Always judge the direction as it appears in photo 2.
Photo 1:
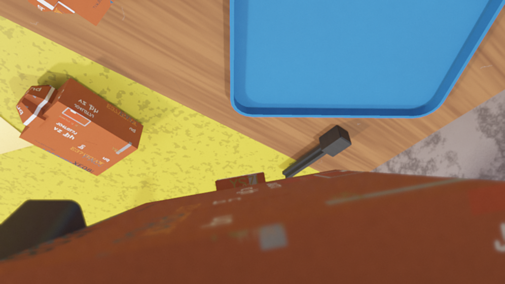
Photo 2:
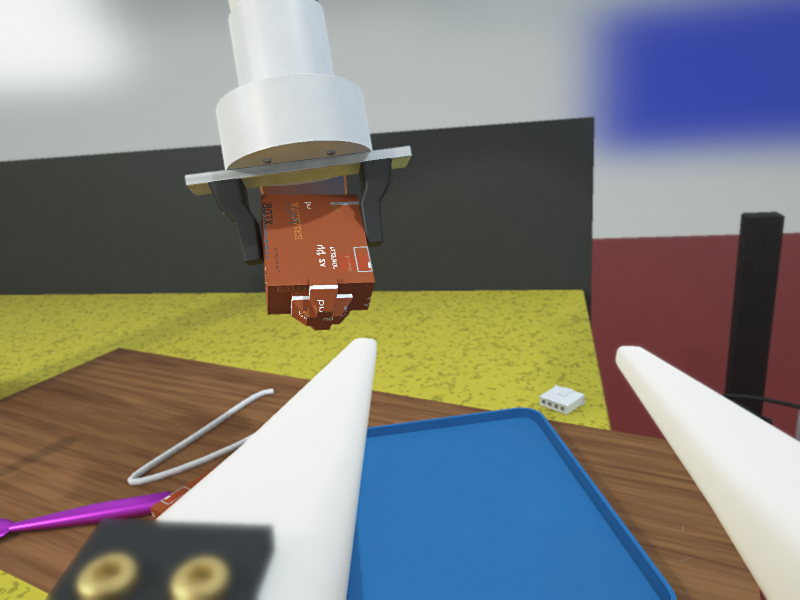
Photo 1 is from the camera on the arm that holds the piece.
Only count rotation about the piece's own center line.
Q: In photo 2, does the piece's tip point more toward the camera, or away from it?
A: toward
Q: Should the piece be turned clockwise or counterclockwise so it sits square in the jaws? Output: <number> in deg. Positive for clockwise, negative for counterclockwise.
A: -9.8
